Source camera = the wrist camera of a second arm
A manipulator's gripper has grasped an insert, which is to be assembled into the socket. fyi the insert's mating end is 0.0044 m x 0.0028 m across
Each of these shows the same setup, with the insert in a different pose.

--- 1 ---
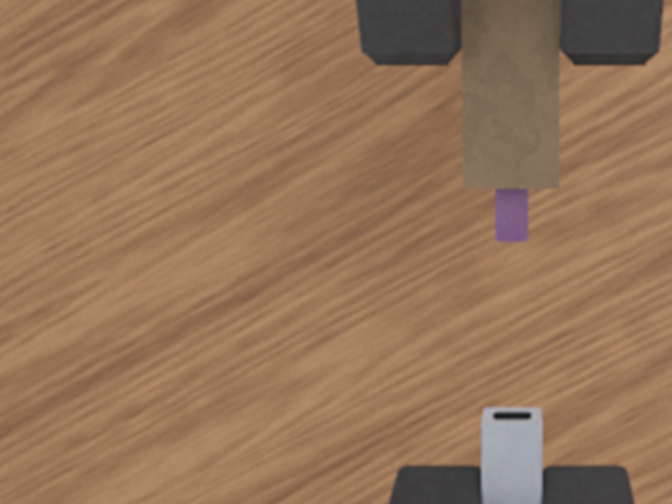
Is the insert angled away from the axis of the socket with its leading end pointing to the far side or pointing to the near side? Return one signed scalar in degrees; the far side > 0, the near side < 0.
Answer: 0
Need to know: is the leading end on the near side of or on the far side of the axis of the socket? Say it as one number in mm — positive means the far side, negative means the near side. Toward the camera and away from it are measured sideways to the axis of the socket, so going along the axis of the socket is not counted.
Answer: 0
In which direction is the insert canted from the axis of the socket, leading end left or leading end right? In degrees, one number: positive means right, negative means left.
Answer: 0
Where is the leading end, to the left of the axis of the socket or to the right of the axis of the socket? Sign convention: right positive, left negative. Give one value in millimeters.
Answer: 0
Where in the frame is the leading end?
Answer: [511, 240]
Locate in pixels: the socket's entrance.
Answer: [512, 415]

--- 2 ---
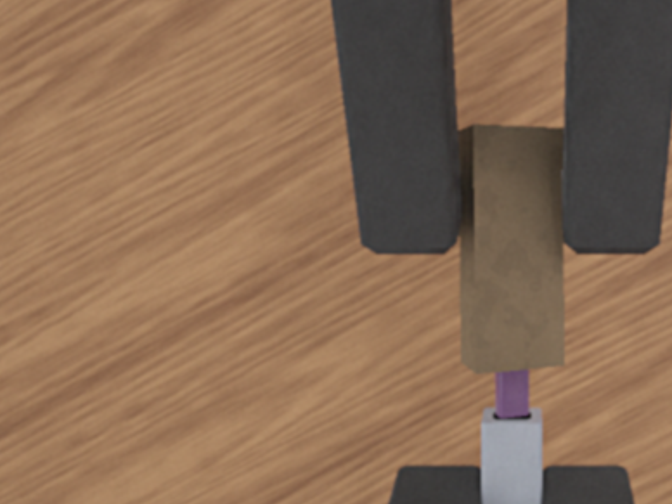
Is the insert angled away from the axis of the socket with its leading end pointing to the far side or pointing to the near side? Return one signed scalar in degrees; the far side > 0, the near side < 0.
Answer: -1
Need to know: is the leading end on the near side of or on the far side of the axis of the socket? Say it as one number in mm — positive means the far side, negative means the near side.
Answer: 0
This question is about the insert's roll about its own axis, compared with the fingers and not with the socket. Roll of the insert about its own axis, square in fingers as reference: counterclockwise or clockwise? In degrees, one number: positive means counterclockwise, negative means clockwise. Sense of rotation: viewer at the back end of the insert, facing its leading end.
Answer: 21
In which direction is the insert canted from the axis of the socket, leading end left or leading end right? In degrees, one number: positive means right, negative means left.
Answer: 0
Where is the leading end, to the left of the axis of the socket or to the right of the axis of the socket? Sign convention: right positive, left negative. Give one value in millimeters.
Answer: 0
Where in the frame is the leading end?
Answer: [512, 414]
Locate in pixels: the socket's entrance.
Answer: [512, 415]

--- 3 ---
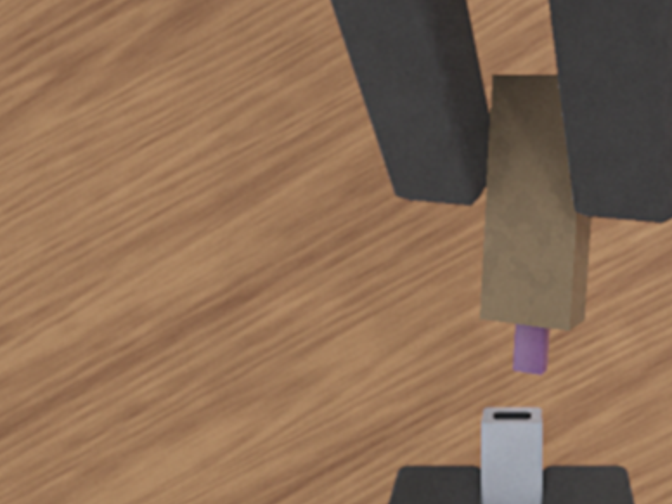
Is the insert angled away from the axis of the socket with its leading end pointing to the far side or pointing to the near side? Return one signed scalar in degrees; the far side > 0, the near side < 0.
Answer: 1
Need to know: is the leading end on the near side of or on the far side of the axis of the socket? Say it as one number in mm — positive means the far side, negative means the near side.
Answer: -1
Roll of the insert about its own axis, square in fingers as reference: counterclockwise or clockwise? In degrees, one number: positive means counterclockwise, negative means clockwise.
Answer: -1
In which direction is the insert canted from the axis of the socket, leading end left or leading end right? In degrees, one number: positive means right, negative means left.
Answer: -3
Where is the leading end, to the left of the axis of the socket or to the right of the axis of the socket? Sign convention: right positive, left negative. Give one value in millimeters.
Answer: 2
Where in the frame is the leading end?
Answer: [530, 370]
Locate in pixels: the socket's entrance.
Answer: [512, 415]

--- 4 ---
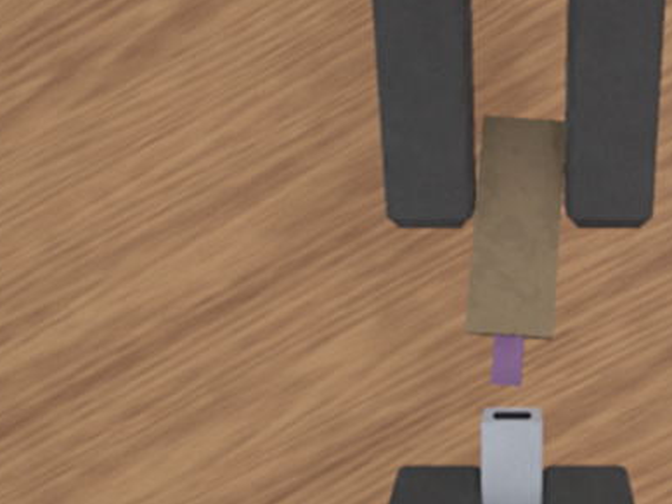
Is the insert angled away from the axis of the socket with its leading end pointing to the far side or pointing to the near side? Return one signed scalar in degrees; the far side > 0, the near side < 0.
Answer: -16
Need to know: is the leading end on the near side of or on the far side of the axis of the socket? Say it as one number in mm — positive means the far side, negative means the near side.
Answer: 4
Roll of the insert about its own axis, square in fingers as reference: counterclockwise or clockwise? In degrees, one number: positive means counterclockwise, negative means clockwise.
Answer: 1
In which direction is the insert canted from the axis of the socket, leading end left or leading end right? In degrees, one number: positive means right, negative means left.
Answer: -4
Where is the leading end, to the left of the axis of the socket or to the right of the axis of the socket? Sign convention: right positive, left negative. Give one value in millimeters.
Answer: -1
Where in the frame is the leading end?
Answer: [506, 385]
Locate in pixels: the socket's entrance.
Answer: [512, 415]

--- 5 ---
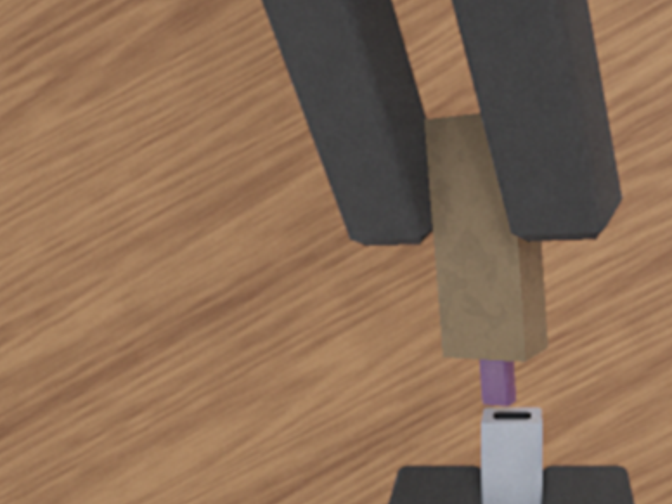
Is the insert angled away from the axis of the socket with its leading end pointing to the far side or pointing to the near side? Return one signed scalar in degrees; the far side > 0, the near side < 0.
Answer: 0
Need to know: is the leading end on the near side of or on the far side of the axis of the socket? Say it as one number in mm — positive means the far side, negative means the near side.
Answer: 0
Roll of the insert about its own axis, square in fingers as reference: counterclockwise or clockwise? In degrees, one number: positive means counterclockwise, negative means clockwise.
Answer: 0
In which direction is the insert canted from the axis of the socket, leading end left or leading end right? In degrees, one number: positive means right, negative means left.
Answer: 4
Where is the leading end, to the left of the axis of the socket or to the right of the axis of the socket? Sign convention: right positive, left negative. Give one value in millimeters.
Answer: -2
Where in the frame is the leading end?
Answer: [499, 402]
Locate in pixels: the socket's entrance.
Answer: [512, 415]
